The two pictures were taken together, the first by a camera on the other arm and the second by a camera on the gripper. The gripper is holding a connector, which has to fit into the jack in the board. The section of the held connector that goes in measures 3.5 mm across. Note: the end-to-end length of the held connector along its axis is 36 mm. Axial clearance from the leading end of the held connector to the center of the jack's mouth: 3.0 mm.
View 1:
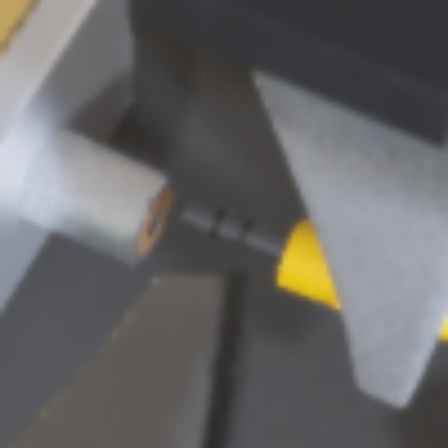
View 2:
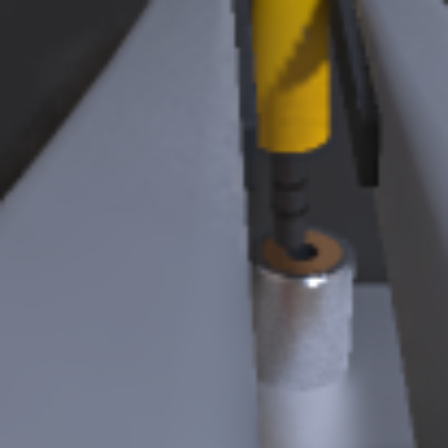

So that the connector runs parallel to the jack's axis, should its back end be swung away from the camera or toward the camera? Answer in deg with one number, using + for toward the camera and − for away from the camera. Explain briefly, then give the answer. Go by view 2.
Tip at (289, 243)
20 mm back along its center line: (288, 81)
If it were straight, that would be at (294, 77)
The difference has a component of 3.5 px toward the camera
At about 4.43 px/mm, that's 3.5 / 4.43 = 0.8 mm
Its back end leans asin(0.8 / 20) = 2° that way, so its tip points away from the camera
Final answer: -2
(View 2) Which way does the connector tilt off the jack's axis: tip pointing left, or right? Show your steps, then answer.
Tip at (289, 243)
20 mm back along its center line: (288, 81)
If it were straight, that would be at (294, 77)
The difference has a component of 6.5 px left
At about 9.89 px/mm, that's 6.5 / 9.89 = 0.7 mm
Its back end leans asin(0.7 / 20) = 2° that way, so its tip points right
Final answer: right
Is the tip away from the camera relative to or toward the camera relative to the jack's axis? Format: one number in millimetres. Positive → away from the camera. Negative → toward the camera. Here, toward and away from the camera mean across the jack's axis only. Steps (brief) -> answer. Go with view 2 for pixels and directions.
View 2: tip at (289, 243), jack at (301, 251)
View 1: tip at (182, 210), jack at (154, 221)
Let g be the gap along the axis, d the offset away from view 2's camera, and s the offset to the right in view 2
s ≈ -1.3 mm
In view 2 it looks 0.9 mm out along the axis: 0.84 g + 0.55 d = 0.9
In view 1 it looks -2.6 mm across the axis (down is positive): 0.51 d + 0.86 s = -2.6
Solving: g = 3.0 mm, d = -2.9 mm
Final answer: -2.9
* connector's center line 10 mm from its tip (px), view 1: (261, 239)
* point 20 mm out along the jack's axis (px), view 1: (307, 289)
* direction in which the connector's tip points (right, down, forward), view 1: [-0.92, -0.34, 0.19]
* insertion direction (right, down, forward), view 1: [-0.91, -0.38, 0.18]
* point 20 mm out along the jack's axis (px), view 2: (307, 90)
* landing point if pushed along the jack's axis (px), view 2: (289, 266)
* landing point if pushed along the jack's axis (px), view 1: (160, 200)
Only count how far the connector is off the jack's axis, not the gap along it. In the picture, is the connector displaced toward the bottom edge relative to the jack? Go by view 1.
No
